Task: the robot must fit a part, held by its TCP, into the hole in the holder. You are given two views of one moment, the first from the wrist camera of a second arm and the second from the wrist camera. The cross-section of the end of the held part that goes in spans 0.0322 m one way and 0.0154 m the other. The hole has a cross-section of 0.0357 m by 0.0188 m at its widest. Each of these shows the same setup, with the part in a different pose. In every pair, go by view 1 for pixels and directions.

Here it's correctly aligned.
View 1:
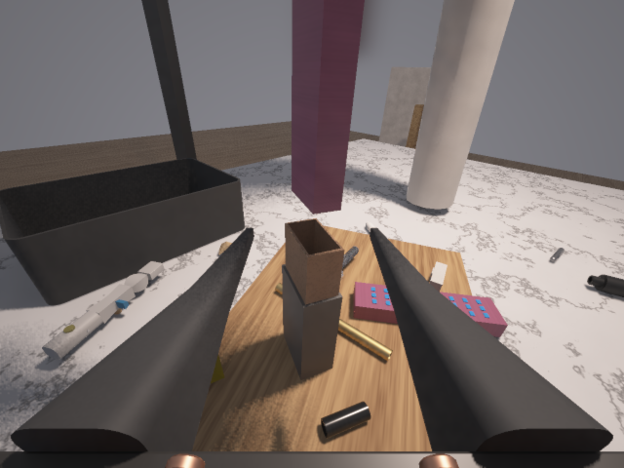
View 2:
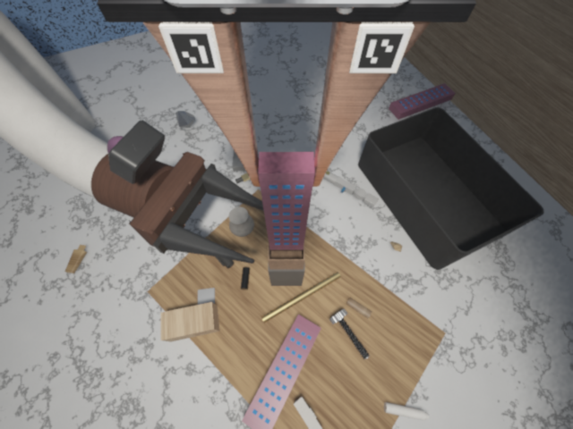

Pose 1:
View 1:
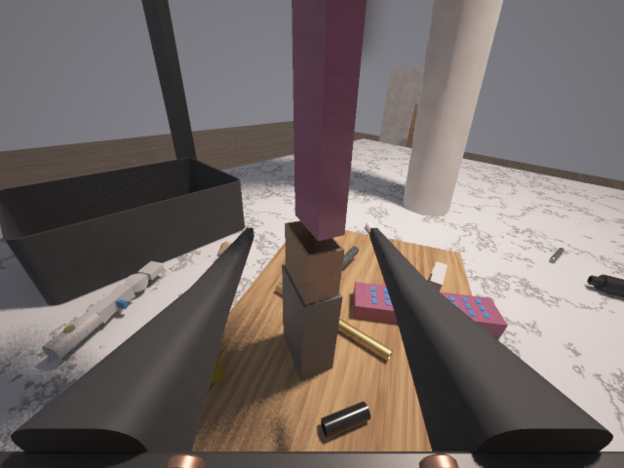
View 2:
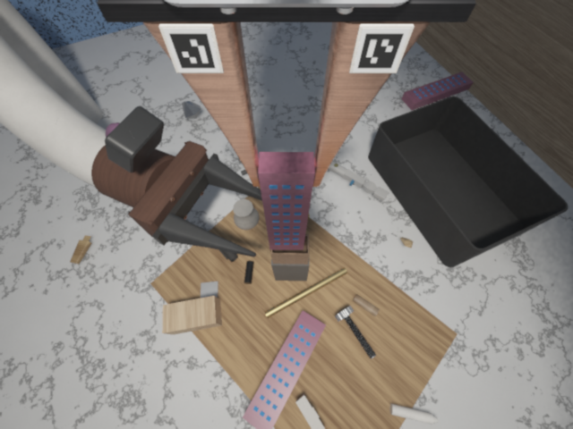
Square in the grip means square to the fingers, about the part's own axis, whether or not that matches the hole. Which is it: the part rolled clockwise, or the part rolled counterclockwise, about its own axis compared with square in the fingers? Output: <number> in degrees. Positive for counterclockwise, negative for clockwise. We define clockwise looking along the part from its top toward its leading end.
0
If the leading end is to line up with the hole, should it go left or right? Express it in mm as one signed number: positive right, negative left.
-3
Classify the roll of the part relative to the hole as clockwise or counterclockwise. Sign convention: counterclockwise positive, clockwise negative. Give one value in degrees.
2
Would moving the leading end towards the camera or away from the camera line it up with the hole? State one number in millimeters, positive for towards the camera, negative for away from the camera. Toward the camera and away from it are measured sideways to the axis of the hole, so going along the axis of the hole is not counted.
-2
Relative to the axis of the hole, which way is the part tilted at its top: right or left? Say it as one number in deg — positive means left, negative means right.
2
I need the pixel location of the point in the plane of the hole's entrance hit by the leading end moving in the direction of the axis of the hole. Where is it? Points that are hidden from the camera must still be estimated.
(317, 237)

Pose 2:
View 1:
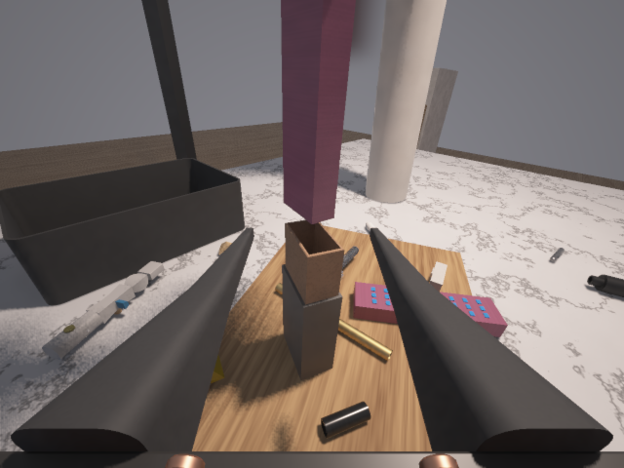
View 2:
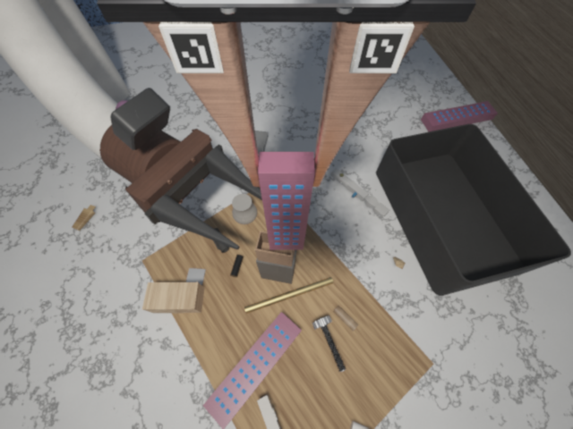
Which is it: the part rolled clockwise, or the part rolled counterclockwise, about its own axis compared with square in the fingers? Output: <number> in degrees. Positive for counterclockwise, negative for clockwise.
0
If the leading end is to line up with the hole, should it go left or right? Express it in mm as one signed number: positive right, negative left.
4
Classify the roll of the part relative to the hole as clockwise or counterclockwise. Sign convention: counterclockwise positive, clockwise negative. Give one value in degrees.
11
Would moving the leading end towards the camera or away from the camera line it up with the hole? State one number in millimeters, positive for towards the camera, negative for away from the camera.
11
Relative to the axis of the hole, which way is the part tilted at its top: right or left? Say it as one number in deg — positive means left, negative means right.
0
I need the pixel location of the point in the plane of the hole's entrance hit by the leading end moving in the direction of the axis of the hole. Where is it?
(307, 225)

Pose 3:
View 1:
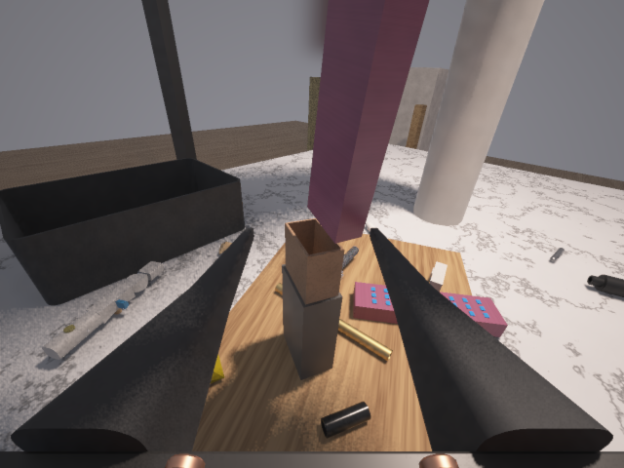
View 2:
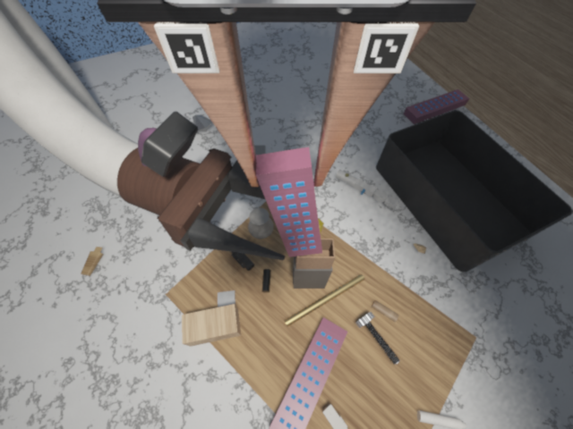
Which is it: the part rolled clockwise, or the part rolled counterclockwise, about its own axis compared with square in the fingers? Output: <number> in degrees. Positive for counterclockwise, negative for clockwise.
3
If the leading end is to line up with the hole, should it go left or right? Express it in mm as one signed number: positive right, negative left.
-11
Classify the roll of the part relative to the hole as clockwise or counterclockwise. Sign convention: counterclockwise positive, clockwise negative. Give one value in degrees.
3
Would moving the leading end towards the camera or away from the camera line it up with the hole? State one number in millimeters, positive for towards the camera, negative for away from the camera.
-8
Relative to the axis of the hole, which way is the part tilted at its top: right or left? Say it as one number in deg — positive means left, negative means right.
-4
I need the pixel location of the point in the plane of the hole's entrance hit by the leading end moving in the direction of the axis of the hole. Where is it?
(330, 243)

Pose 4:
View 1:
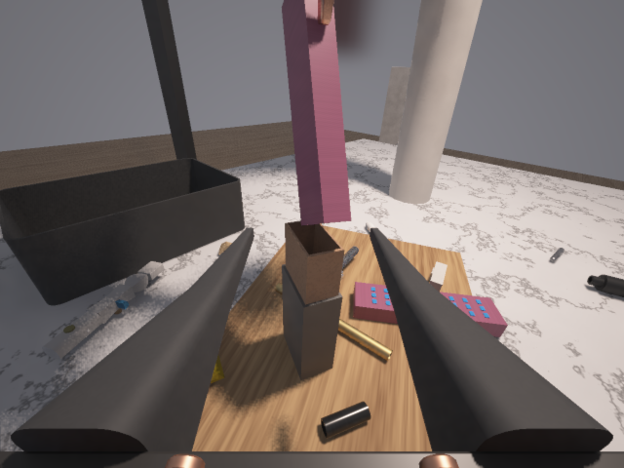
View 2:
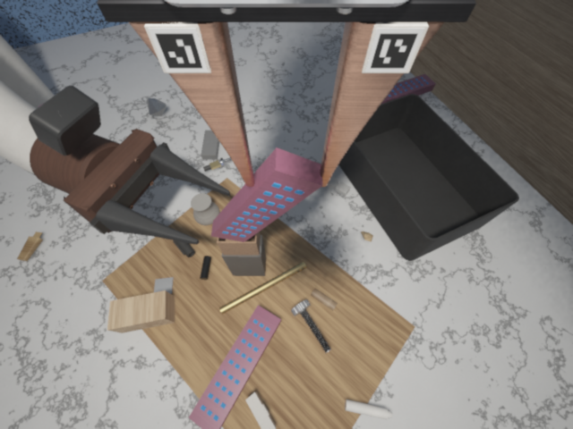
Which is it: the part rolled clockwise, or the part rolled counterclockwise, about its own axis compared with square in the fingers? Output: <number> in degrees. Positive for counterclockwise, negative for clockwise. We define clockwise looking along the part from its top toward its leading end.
-1
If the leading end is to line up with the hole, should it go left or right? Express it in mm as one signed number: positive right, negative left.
-6
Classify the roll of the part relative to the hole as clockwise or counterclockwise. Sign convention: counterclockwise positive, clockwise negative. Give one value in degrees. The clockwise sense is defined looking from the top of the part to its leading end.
1
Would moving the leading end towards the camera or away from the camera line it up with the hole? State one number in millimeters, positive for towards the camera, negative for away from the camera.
-4
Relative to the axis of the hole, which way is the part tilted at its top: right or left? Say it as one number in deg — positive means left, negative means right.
9
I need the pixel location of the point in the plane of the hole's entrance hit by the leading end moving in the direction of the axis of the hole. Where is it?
(323, 239)

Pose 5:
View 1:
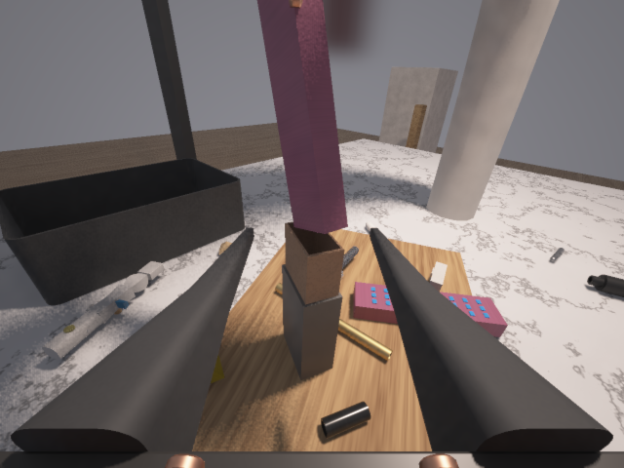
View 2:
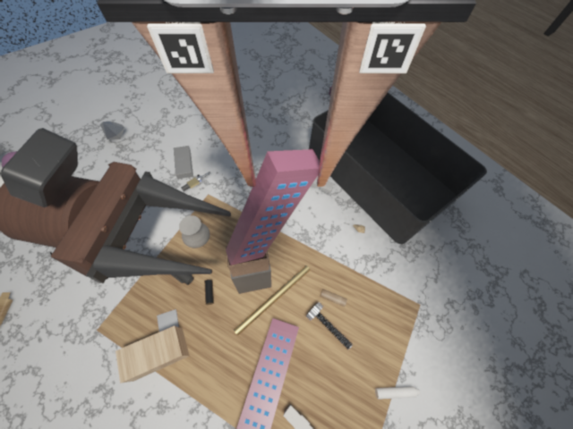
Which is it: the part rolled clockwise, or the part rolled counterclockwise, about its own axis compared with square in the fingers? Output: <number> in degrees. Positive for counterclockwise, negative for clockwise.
25
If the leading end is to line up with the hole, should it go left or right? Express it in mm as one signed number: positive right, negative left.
-4
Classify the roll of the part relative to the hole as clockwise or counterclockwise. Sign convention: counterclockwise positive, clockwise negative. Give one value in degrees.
11
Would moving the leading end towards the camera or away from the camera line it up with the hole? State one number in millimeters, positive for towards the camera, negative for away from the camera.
-1
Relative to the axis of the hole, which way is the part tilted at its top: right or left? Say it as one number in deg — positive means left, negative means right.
11
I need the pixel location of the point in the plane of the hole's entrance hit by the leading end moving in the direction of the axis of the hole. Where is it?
(318, 235)
